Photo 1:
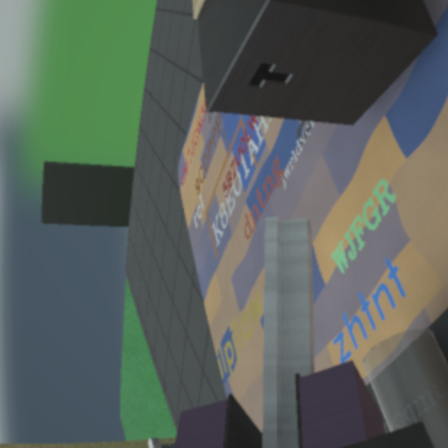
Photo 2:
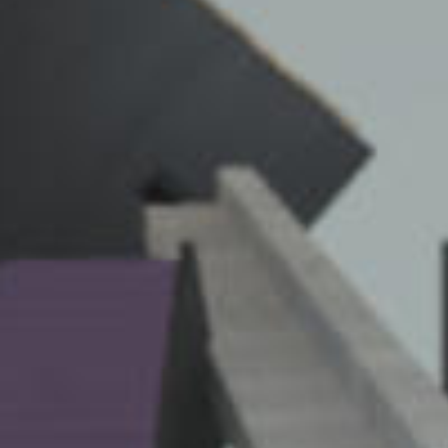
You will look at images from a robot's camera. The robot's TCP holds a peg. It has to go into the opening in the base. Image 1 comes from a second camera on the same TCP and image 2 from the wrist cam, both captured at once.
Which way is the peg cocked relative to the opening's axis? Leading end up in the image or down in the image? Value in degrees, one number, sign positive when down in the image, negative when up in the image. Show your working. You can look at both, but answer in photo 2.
Leading end at (199, 222)
50 mm back along its center line: (290, 379)
If it were straight, that would be at (184, 314)
The difference has a component of 70.4 px down in the image
At about 14.95 px/mm, that's 70.4 / 14.95 = 4.7 mm
Its back end leans asin(4.7 / 50) = 5° that way, so its leading end points up in the image
Final answer: -5
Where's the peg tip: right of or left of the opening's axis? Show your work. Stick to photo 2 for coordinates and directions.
Leading end at (199, 222), opening at (181, 211)
Gap along the axis ≈ 43.1 mm
Pushed straight in, it lands at (206, 180)
Its miss has a component of 25.6 px right
Scale that way ≈ 8.23 px/mm
Offset = 25.6 / 8.23 = 3.1 mm
Final answer: right
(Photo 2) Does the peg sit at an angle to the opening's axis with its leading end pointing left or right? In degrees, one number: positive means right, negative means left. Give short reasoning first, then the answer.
Leading end at (199, 222)
50 mm back along its center line: (290, 379)
If it were straight, that would be at (184, 314)
The difference has a component of 104.1 px right
At about 15.2 px/mm, that's 104.1 / 15.2 = 6.8 mm
Its back end leans asin(6.8 / 50) = 8° that way, so its leading end points left
Final answer: -8
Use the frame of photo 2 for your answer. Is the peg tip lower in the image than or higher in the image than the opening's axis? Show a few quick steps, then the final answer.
Leading end at (199, 222), opening at (181, 211)
Gap along the axis ≈ 43.1 mm
Pushed straight in, it lands at (206, 180)
Its miss has a component of 30.1 px up in the image
Scale that way ≈ 8.2 px/mm
Offset = 30.1 / 8.2 = 3.7 mm
Final answer: higher
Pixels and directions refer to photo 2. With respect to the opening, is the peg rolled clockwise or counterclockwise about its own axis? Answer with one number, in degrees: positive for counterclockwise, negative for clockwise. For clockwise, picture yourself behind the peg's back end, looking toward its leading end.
+42
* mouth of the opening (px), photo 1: (272, 77)
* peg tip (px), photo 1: (290, 223)
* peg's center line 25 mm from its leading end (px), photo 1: (290, 317)
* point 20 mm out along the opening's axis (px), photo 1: (283, 136)
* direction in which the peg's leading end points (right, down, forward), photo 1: [0.00, -0.85, 0.53]
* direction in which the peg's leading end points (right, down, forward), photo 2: [-0.26, -0.31, 0.91]
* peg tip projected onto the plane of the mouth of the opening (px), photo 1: (266, 86)
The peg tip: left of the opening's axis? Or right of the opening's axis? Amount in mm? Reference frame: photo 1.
2.2 mm left
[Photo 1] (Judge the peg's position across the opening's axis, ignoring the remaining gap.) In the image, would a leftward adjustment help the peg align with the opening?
No
